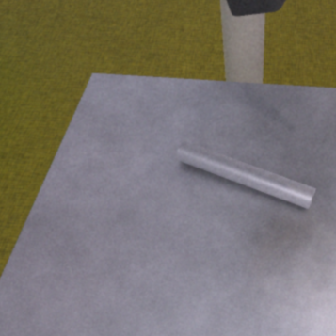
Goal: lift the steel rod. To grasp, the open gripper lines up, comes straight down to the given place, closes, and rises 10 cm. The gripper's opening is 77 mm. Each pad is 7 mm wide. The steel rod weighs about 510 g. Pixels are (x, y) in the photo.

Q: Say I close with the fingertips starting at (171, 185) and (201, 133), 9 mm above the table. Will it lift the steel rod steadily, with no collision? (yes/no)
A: no
